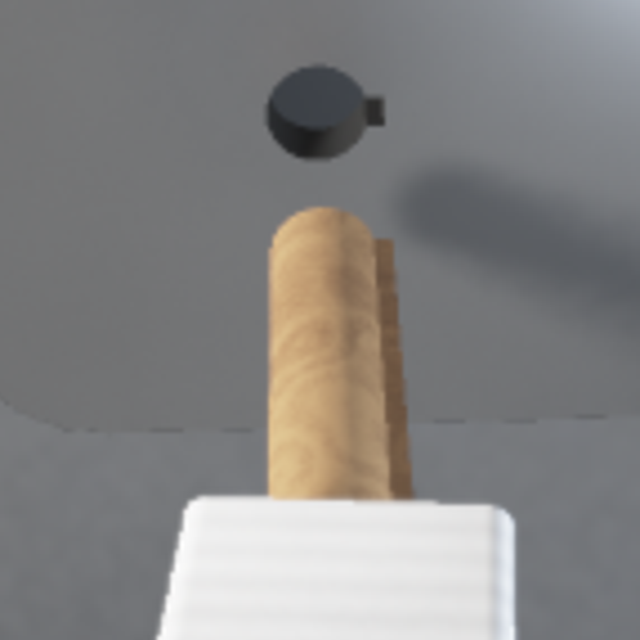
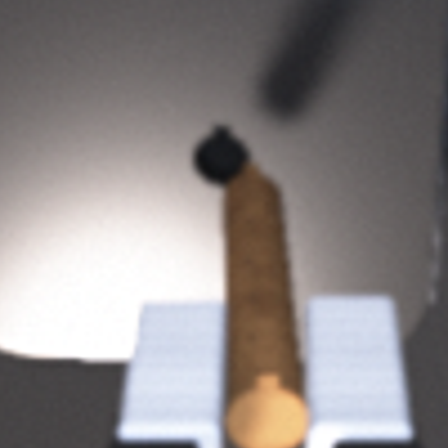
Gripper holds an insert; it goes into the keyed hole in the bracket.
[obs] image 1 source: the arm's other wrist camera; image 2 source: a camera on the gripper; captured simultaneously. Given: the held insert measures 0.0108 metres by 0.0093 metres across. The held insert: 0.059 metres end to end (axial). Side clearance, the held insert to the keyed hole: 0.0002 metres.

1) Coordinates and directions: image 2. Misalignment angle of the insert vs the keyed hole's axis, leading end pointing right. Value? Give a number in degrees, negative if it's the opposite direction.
-6
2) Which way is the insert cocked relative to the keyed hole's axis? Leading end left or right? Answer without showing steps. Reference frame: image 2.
left
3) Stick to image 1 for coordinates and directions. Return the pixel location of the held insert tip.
(323, 251)
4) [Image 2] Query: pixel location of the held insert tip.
(252, 200)
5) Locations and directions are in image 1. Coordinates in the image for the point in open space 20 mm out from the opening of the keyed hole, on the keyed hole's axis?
(319, 210)
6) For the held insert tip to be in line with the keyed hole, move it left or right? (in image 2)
left
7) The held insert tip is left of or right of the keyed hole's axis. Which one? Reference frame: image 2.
right
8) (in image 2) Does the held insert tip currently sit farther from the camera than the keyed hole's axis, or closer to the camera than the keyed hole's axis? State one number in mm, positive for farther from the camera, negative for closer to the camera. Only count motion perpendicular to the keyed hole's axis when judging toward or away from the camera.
-1.5
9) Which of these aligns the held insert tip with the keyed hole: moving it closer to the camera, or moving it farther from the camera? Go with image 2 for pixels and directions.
farther
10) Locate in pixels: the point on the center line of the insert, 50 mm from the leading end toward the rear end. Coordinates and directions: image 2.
(264, 378)
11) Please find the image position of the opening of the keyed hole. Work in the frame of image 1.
(317, 114)
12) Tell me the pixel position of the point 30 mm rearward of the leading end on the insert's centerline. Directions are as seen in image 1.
(329, 477)
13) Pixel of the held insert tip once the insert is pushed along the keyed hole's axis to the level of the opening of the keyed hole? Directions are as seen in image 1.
(321, 174)
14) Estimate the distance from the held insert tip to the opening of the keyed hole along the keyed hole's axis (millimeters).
15.7 mm
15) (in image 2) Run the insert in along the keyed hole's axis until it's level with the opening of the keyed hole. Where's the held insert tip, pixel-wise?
(260, 160)
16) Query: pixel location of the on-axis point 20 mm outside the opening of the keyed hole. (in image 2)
(208, 212)
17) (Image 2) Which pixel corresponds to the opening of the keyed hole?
(221, 160)
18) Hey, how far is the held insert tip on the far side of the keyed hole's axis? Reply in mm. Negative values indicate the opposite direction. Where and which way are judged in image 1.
6.3
